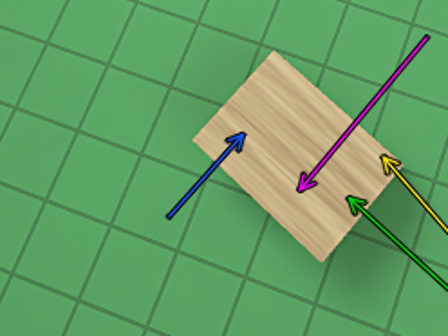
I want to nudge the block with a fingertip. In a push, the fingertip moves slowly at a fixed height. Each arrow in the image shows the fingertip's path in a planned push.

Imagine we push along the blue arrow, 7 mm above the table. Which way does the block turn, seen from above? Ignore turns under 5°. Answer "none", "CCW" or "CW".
CW
